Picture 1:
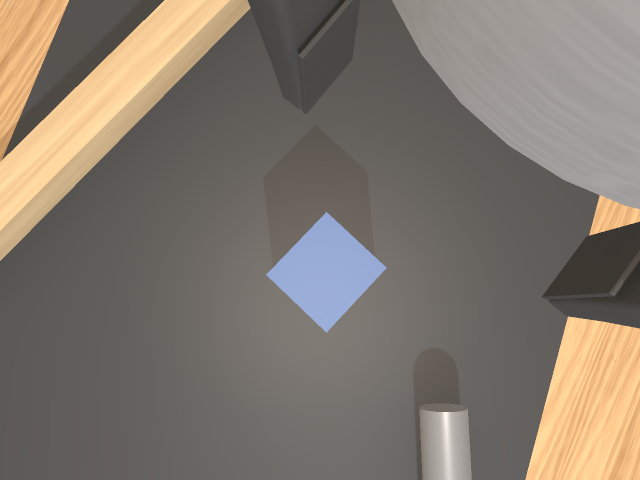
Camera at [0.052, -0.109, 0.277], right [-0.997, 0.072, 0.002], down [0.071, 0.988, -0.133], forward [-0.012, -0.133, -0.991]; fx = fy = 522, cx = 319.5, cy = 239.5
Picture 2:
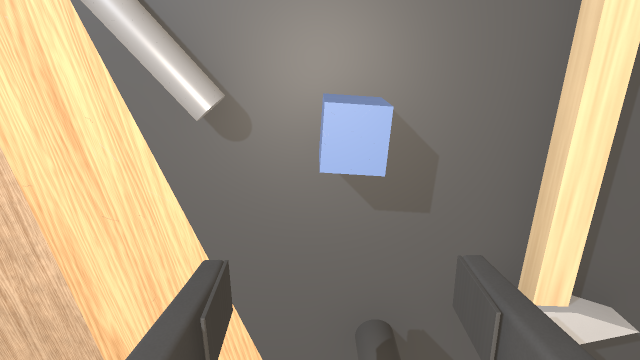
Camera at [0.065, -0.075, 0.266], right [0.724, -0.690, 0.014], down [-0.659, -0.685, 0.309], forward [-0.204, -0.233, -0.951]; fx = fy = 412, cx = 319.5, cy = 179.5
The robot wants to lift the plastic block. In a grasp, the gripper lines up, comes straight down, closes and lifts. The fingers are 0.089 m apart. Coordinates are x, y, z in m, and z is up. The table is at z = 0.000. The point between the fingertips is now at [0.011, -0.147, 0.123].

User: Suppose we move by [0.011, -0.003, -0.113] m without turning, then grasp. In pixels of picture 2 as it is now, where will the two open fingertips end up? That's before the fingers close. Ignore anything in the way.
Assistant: [279, 182] and [414, 180]

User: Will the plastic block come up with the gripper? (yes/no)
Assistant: no

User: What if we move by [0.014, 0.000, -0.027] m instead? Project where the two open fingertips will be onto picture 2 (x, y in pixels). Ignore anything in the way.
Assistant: [262, 234] and [459, 231]

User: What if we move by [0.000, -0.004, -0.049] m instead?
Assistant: [254, 236] and [427, 233]
